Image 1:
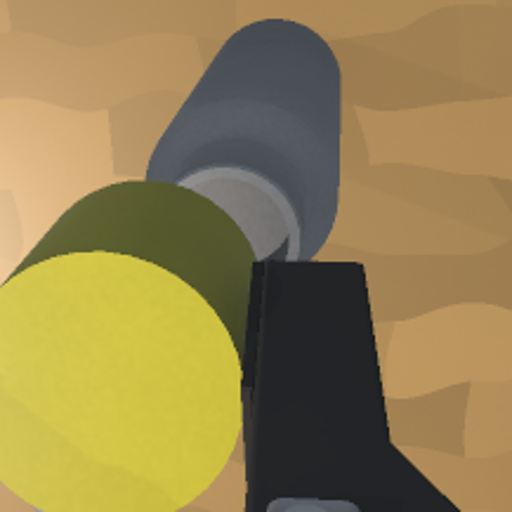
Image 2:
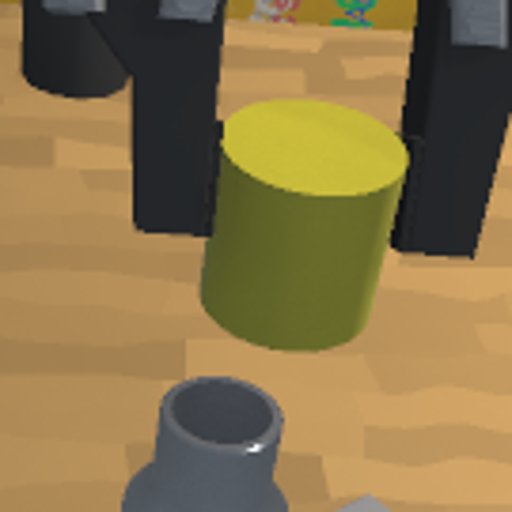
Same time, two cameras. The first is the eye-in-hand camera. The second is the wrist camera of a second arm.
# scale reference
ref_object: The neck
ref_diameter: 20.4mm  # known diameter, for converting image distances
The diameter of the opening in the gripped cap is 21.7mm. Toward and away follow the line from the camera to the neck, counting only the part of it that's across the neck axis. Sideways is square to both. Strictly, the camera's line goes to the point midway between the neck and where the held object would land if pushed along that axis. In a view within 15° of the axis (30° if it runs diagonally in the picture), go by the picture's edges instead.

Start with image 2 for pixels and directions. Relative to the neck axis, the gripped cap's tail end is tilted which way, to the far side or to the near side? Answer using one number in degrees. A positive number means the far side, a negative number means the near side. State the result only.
-1.2
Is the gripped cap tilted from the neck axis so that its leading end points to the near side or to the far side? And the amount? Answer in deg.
1.2 degrees to the far side
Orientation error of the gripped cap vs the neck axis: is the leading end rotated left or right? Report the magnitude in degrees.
0.0 degrees
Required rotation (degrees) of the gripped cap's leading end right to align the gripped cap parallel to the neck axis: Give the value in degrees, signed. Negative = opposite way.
0.0
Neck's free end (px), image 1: [226, 239]
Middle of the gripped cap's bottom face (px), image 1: [148, 292]
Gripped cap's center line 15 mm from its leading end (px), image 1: [123, 343]
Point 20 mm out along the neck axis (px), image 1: [208, 294]
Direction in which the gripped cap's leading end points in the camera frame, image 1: [0.09, -0.12, 0.99]
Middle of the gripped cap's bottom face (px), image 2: [284, 300]
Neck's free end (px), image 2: [222, 411]
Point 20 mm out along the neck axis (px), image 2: [238, 309]
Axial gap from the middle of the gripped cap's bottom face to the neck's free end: 23 mm
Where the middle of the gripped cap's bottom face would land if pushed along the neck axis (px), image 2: [261, 419]
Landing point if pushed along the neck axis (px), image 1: [177, 228]
